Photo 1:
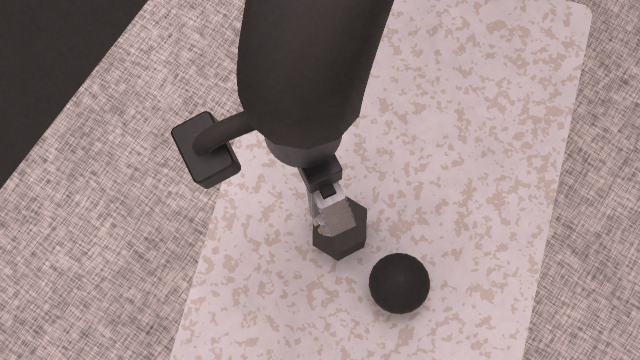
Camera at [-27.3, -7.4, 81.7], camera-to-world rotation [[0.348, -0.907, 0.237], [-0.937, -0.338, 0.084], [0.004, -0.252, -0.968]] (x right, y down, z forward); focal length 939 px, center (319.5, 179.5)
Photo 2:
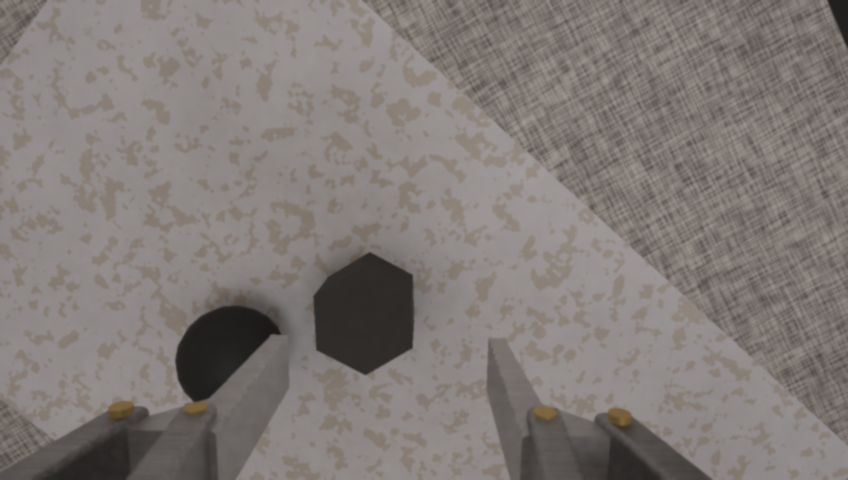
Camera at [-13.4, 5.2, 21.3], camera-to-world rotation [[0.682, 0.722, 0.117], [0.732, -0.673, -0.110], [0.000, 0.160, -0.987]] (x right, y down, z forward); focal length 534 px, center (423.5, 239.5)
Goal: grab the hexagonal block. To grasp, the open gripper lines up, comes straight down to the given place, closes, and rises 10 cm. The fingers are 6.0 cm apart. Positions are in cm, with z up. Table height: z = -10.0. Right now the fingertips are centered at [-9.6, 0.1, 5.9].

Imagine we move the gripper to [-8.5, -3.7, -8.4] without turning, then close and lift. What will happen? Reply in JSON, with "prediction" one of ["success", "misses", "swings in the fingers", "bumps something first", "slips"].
{"prediction": "success"}
